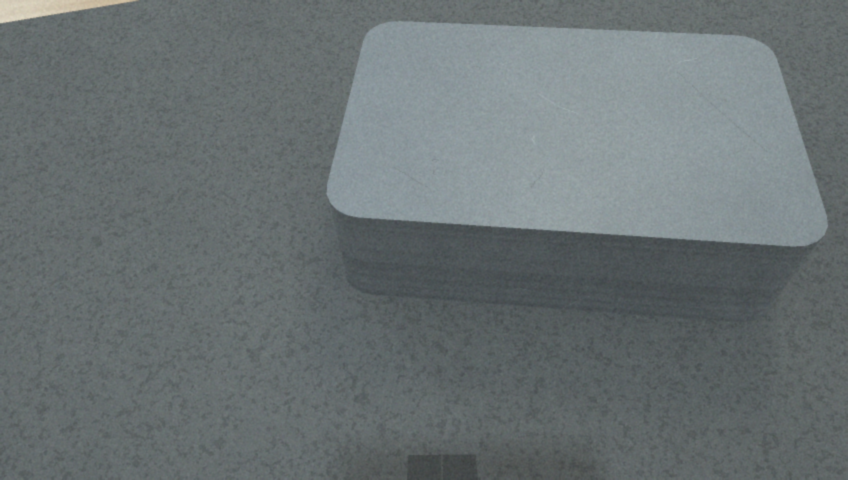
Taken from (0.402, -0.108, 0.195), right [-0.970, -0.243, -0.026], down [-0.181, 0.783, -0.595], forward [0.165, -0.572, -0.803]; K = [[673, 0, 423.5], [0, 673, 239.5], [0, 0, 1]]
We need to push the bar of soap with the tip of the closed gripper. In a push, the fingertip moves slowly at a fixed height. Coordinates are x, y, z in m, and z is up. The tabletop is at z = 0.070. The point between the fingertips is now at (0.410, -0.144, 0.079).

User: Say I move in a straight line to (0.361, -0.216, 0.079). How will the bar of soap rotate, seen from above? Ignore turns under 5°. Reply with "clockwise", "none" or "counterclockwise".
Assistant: counterclockwise

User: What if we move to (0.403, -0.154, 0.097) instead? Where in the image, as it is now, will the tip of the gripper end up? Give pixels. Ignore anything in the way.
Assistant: (500, 383)

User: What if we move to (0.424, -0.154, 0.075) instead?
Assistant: (385, 412)
